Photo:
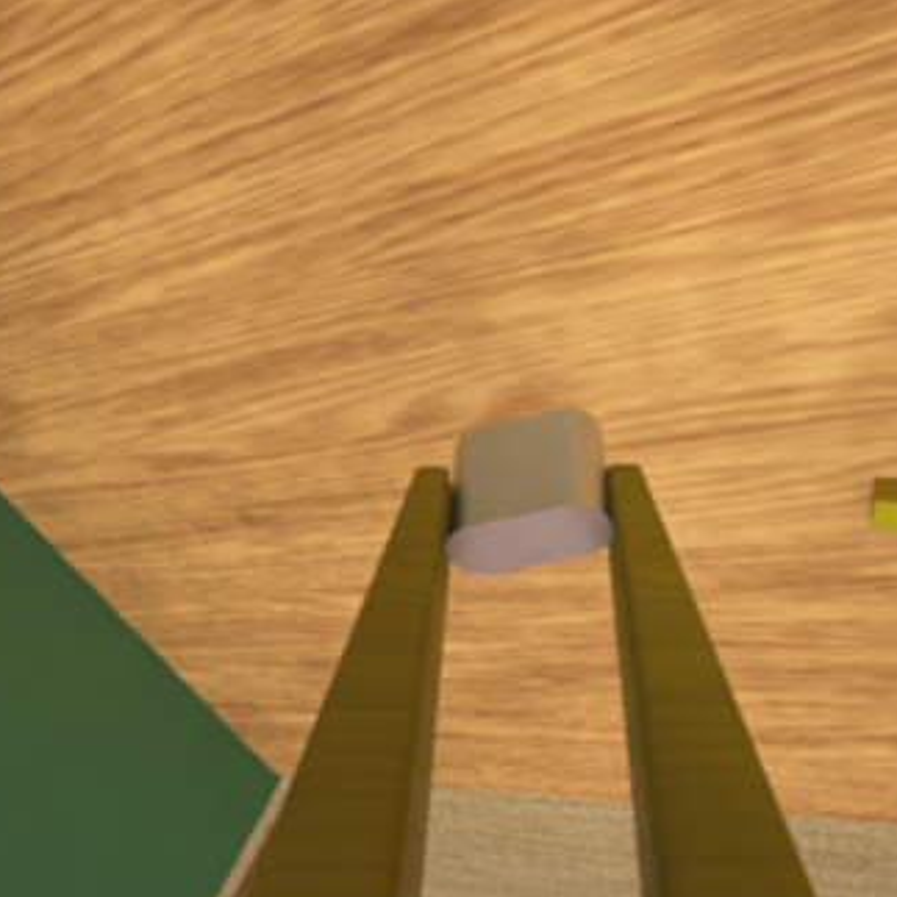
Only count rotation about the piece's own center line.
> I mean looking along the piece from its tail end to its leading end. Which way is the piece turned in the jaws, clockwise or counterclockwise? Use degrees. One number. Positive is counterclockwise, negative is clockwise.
15

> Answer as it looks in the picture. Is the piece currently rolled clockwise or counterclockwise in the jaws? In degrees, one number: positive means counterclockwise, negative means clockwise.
15

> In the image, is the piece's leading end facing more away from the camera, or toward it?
away
